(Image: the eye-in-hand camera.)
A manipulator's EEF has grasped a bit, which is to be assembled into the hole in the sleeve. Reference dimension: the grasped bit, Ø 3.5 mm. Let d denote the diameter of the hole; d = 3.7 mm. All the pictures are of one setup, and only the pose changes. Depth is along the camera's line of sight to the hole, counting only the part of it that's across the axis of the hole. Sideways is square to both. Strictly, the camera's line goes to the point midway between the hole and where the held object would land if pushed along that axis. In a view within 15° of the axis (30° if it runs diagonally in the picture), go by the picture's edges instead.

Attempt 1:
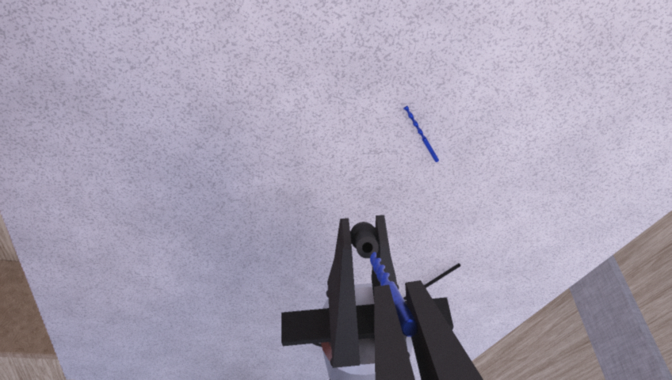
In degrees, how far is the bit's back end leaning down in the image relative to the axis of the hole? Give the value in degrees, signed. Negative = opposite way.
0

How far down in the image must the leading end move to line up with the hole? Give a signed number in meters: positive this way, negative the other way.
-0.0013
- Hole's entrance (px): (367, 247)
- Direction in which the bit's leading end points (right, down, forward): [-0.05, -0.08, 1.00]

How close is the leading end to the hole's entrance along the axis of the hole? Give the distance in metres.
Can't tell exactly from nearly end-on: probably 0.0010 to 0.0190 m. A side view would help.

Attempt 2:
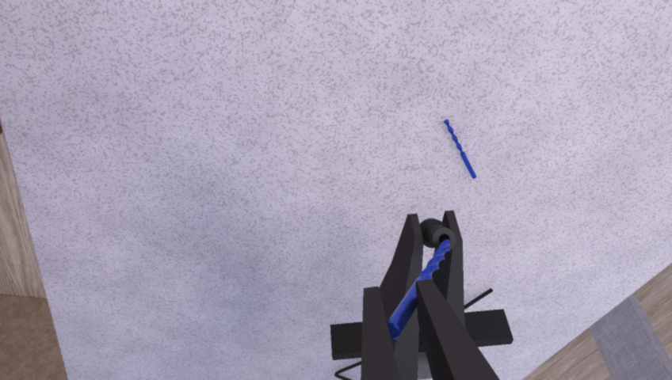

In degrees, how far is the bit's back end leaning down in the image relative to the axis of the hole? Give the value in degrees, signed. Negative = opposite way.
+10

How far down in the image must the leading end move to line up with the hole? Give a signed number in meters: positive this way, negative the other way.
-0.0011
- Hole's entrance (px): (444, 239)
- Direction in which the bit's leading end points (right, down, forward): [0.37, -0.17, 0.91]

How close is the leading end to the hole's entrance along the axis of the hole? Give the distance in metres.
Can't tell exactly from nearly end-on: probably 0.0000 to 0.0140 m. A side view would help.

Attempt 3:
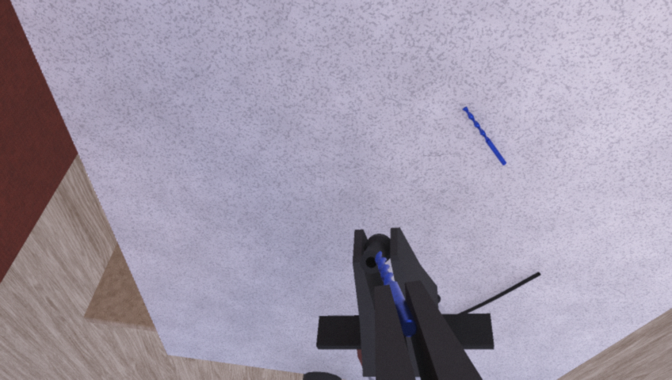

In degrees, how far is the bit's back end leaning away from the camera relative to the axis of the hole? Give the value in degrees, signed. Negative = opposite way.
-6

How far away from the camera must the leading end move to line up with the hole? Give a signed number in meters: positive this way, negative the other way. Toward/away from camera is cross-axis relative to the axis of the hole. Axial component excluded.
+0.0038
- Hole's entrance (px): (371, 262)
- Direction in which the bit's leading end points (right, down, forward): [-0.02, -0.08, 1.00]
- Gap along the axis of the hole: 0.0027 m

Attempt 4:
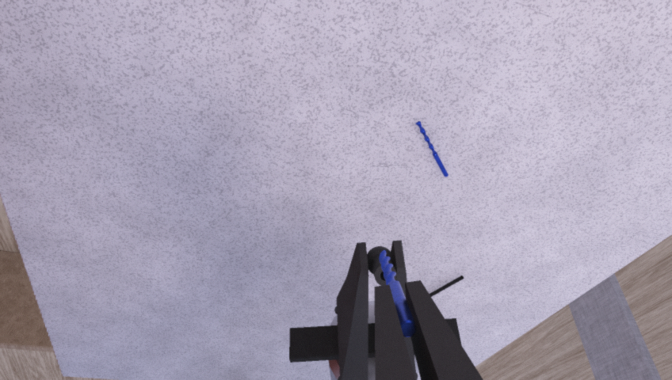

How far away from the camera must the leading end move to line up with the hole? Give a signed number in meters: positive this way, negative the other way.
+0.0083
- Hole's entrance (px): (385, 275)
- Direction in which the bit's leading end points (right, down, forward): [0.01, -0.09, 1.00]
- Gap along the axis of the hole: 0.0064 m

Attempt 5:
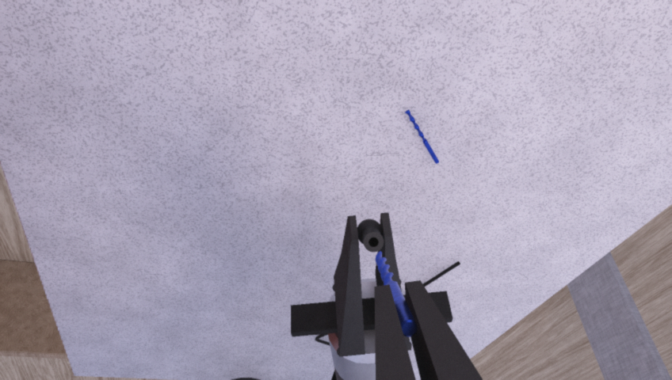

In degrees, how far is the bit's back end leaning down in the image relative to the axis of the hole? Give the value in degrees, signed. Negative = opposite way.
0

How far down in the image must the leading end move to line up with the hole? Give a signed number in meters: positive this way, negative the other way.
0.0000
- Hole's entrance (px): (373, 242)
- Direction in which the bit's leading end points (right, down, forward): [-0.02, -0.08, 1.00]

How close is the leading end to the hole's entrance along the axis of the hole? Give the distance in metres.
Can't tell exactly from nearly end-on: probably 0.0160 to 0.0340 m. A side view would help.

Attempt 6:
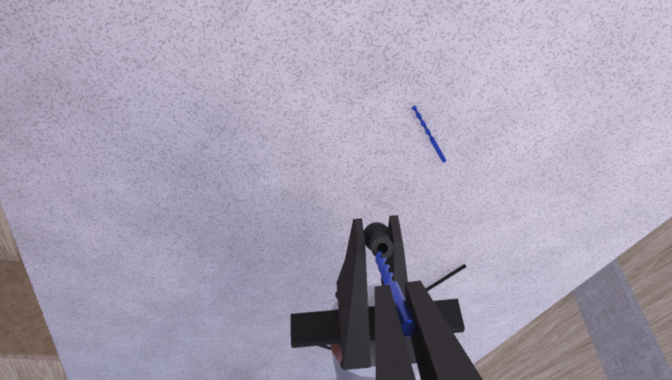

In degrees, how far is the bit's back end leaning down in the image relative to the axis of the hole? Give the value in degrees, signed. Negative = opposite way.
0

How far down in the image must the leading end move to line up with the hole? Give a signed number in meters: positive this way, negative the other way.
-0.0015
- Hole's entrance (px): (382, 248)
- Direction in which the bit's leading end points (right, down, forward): [-0.02, -0.08, 1.00]

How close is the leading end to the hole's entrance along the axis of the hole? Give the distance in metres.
Can't tell exactly from nearly end-on: probably 0.0000 to 0.0160 m. A side view would help.

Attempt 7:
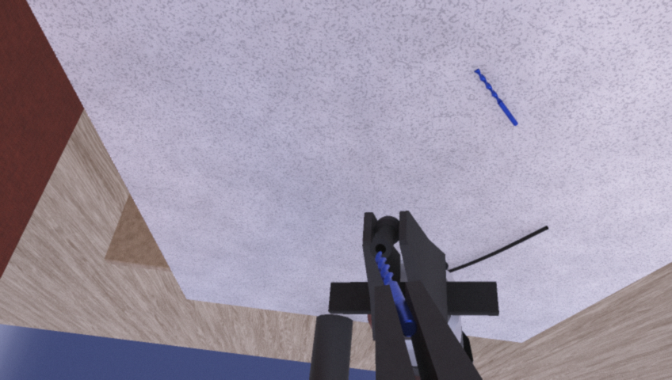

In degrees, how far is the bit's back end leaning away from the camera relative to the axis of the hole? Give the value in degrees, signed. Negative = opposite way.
-13

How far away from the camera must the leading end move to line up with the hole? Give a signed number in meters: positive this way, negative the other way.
+0.0008
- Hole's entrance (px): (380, 249)
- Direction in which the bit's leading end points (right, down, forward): [-0.02, -0.08, 1.00]
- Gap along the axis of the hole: 0.0084 m

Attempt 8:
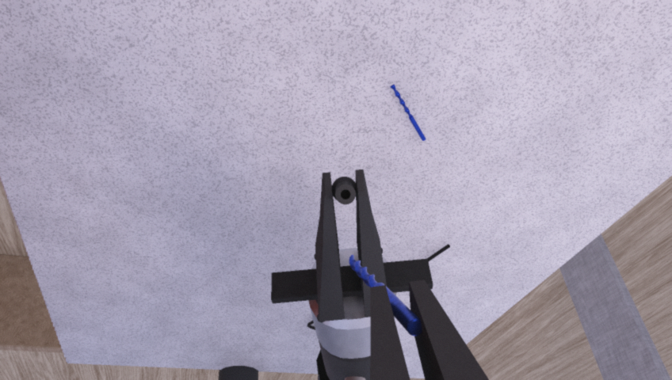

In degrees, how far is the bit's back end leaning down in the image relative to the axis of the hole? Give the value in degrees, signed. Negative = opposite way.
-1

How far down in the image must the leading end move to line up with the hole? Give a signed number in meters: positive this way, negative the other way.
-0.0184
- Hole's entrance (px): (345, 194)
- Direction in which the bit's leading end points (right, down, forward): [-0.19, -0.06, 0.98]

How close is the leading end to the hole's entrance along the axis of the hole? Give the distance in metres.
Can't tell exactly from nearly end-on: probably 0.0180 to 0.0370 m. A side view would help.
